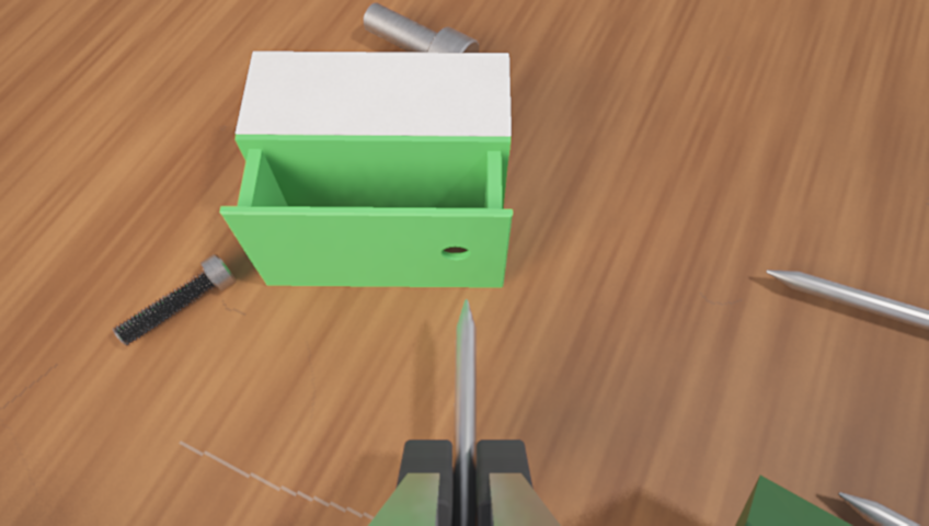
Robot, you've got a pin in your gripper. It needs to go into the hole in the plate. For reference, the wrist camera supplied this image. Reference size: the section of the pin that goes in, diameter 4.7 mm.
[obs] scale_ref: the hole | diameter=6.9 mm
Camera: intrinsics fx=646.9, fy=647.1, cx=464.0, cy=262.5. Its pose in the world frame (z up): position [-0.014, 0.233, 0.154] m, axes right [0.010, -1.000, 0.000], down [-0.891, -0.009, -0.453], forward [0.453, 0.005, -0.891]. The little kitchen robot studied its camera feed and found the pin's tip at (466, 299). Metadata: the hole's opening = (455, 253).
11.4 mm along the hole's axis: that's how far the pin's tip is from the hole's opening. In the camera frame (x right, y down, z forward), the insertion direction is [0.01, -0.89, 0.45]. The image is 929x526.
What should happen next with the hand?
Move the pin 3 mm left and 1 mm to the near side. Then guide it straight in.

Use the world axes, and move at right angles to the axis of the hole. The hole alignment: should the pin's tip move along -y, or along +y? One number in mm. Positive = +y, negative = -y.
3

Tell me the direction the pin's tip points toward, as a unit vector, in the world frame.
[1.00, 0.00, 0.00]

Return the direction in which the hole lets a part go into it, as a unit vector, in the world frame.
[1.00, 0.00, 0.00]

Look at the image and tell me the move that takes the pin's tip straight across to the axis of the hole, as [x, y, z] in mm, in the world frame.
[0.0, 2.6, 1.2]

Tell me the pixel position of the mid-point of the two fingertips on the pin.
(464, 477)

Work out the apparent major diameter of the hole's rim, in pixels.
29

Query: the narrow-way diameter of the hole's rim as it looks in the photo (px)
14

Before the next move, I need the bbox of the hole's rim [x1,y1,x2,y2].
[440, 246, 470, 260]

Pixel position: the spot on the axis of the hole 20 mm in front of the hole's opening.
(454, 333)

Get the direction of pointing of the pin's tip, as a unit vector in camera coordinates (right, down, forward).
[0.01, -0.89, 0.45]

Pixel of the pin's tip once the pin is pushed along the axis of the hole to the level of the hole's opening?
(466, 255)

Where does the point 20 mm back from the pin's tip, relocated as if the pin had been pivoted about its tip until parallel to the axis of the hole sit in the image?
(465, 385)
